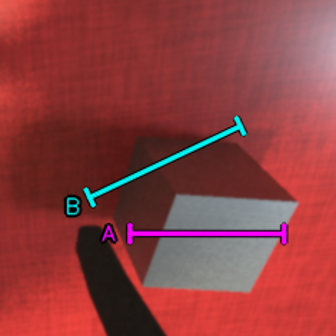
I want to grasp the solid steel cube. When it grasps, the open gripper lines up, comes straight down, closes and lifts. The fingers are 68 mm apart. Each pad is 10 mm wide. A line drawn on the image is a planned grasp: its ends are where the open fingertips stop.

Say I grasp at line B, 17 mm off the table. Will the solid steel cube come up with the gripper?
No.
